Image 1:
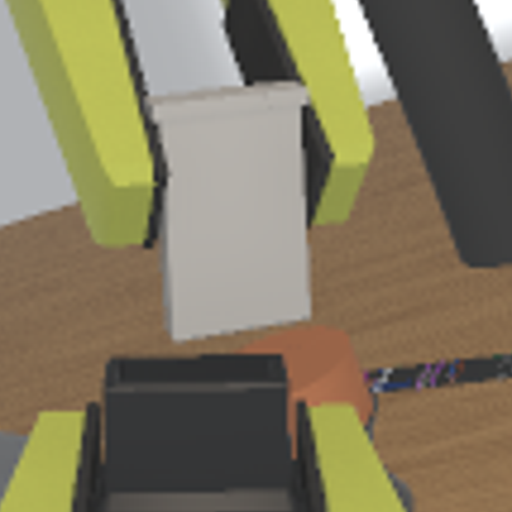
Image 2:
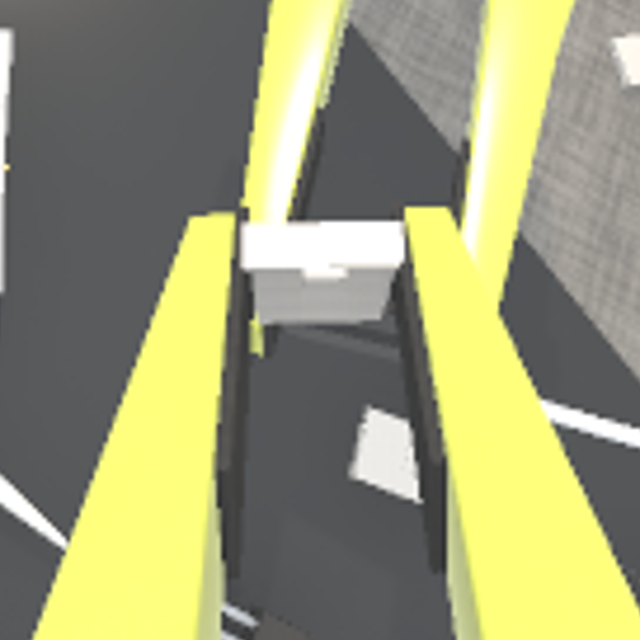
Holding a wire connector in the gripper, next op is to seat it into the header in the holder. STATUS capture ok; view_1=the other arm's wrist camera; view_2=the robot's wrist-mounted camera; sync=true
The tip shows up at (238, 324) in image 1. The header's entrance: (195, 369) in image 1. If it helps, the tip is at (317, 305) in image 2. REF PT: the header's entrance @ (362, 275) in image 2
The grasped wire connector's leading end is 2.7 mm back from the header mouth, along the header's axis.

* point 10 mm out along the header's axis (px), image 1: (193, 284)
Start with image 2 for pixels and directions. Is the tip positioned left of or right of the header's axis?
left
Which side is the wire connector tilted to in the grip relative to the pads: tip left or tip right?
left
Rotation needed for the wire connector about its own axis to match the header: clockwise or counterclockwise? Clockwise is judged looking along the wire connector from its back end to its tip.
clockwise
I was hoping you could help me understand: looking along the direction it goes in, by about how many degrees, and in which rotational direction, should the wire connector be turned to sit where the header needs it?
15° clockwise
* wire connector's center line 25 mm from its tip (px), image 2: (322, 252)
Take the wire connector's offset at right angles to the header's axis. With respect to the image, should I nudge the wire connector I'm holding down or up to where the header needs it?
up
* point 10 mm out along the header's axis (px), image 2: (364, 255)
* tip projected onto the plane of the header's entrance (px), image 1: (238, 346)
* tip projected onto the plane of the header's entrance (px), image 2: (318, 309)
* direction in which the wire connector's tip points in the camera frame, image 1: [0.06, 0.99, 0.12]
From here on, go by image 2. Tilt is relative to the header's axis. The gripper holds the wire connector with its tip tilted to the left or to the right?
The tip is tilted to the left.
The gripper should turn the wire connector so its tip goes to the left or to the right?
So the tip goes to the right.
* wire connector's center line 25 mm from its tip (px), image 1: (226, 118)
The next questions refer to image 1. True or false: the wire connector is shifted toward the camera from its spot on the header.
False
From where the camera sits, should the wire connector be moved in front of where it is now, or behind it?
in front
